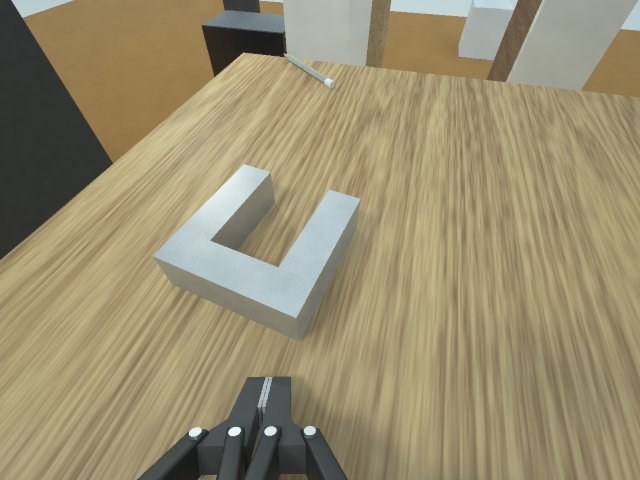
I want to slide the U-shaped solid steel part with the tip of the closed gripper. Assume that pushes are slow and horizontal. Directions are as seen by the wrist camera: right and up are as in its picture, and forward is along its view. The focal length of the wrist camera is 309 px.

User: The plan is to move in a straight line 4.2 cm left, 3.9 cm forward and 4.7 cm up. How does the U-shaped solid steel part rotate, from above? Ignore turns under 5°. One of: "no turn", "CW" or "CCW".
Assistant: CW

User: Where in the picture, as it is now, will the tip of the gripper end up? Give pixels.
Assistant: (214, 284)

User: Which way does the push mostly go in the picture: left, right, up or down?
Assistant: up

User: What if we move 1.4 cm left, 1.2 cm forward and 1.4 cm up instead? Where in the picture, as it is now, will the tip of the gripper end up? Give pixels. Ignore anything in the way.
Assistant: (247, 352)
